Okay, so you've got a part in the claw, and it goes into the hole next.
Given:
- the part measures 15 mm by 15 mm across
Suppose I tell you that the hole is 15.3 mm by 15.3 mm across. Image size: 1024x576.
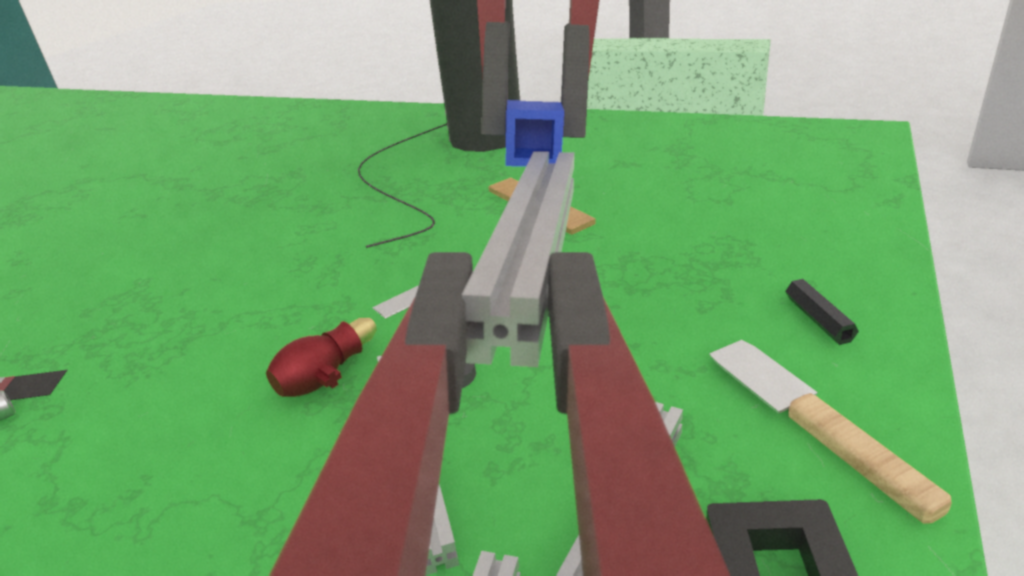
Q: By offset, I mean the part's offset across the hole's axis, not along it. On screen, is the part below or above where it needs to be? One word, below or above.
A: below

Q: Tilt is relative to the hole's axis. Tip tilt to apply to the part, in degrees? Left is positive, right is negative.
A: +7°

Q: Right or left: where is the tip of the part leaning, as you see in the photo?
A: right

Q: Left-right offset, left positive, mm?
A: -7.0 mm

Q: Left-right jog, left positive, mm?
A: 7.0 mm

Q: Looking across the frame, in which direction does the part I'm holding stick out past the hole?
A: To the right.
